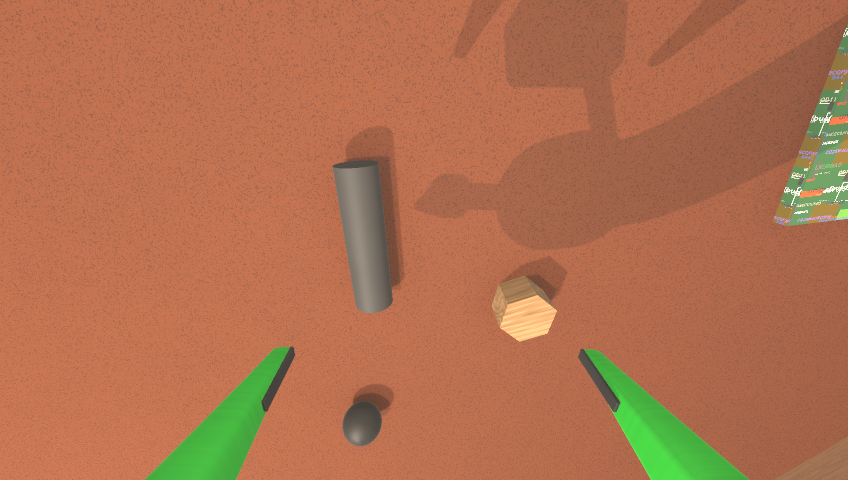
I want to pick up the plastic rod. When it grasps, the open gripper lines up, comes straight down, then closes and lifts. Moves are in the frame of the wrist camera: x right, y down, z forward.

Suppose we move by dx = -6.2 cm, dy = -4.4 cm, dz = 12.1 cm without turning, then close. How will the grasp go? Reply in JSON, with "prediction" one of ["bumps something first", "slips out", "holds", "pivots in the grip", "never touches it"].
{"prediction": "holds"}

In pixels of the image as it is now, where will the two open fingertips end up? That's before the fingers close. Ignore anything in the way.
(282, 235) and (419, 238)

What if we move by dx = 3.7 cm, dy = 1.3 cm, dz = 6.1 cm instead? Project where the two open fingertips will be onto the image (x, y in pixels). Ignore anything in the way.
(404, 333) and (586, 334)

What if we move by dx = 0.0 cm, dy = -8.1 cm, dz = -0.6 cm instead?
(286, 123) and (588, 133)
